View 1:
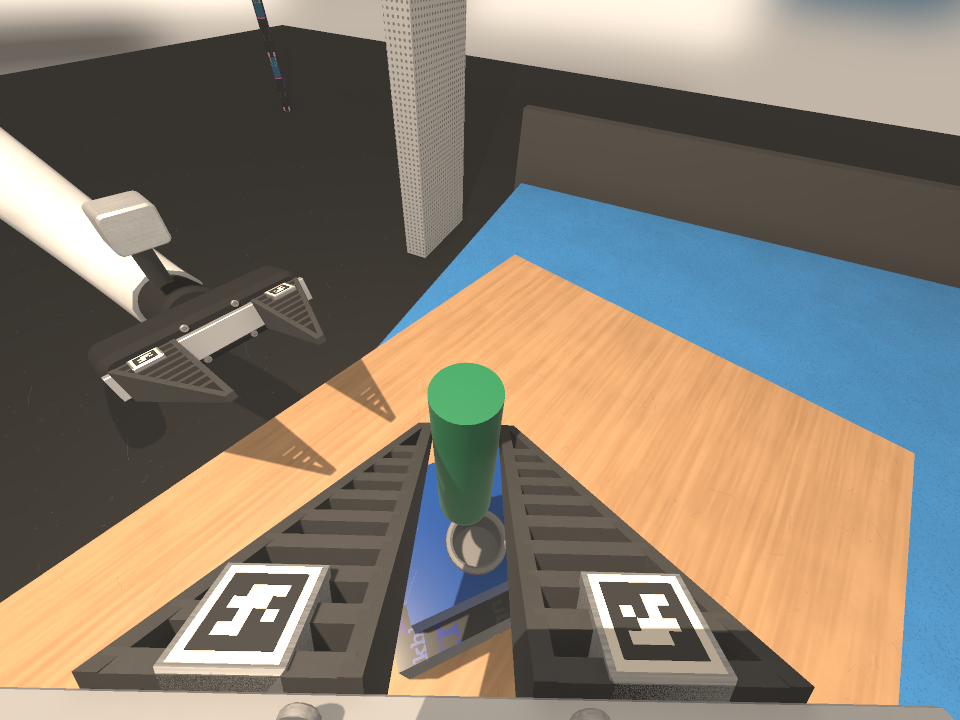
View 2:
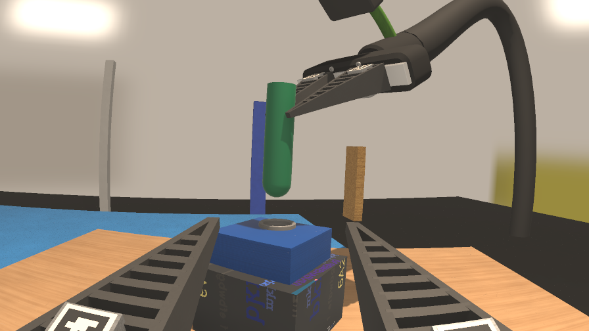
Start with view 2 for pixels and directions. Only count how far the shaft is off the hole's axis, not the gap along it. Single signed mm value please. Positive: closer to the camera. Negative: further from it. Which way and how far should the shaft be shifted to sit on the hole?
-9.4
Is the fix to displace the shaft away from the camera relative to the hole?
Yes
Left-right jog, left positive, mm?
-1.6 mm
